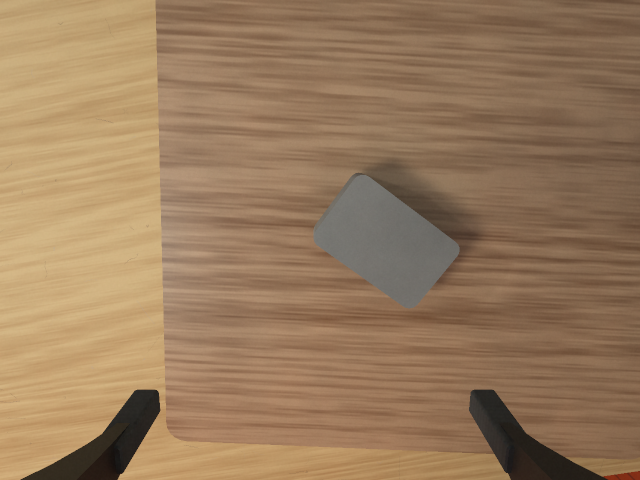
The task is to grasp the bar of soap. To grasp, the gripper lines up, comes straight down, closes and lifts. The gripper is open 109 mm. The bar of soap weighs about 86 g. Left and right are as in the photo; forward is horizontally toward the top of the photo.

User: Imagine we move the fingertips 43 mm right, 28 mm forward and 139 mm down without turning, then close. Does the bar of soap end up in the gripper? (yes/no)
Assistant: yes
